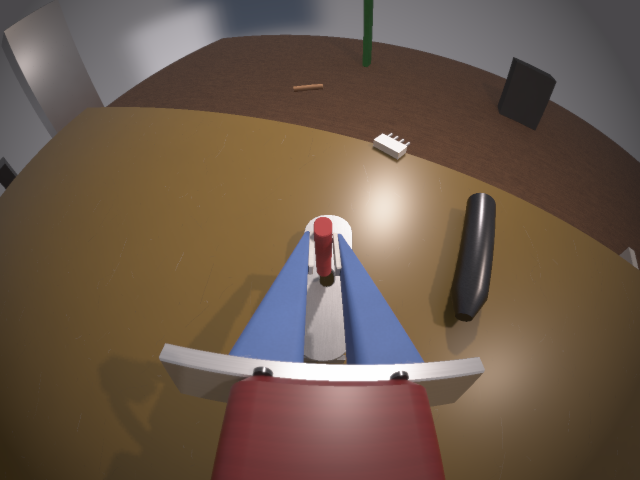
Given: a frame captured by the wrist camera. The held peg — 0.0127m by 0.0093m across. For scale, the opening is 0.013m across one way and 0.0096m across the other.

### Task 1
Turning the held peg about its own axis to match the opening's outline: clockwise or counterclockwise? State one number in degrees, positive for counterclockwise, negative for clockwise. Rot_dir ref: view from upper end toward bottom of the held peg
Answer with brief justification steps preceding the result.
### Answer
Across its bottom, its midline runs from (317, 267) to (330, 268)
Matched to the opening, that would run from (317, 267) to (330, 268)
So it's rolled about 0°
Final answer: 0
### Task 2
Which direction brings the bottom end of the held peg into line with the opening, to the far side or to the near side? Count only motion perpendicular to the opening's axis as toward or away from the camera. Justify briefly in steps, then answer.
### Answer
Bottom at (324, 267), opening at (326, 277)
Gap along the axis ≈ 8.1 mm
Pushed straight in, it lands at (324, 273)
Its miss has a component of 3.6 px to the far side
Scale that way ≈ 1.38 px/mm
Offset = 3.6 / 1.38 = 2.6 mm
Final answer: near side
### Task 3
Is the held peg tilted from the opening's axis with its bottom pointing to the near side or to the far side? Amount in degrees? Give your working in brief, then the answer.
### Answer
Bottom at (324, 267)
30 mm back along its center line: (323, 241)
If it were straight, that would be at (323, 241)
The difference has a component of 0.7 px to the far side
At about 1.57 px/mm, that's 0.7 / 1.57 = 0.4 mm
Its upper end leans asin(0.4 / 30) = 1° that way, so its bottom points to the near side
Final answer: 1° to the near side
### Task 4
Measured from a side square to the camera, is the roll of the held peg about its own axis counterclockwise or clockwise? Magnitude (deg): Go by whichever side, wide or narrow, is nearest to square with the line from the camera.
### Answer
4° clockwise
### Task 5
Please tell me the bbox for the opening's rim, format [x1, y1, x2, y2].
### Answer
[319, 268, 334, 286]
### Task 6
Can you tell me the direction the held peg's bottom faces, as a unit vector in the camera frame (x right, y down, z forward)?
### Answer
[0.07, 0.57, 0.82]
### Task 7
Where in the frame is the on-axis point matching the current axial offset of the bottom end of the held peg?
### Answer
(326, 271)
